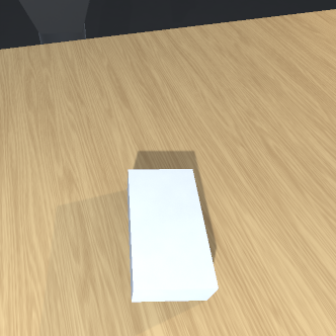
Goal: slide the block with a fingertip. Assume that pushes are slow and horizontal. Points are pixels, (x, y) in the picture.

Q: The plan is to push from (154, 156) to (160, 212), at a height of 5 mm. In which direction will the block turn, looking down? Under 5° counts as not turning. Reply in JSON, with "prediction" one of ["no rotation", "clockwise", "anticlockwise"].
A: {"prediction": "no rotation"}
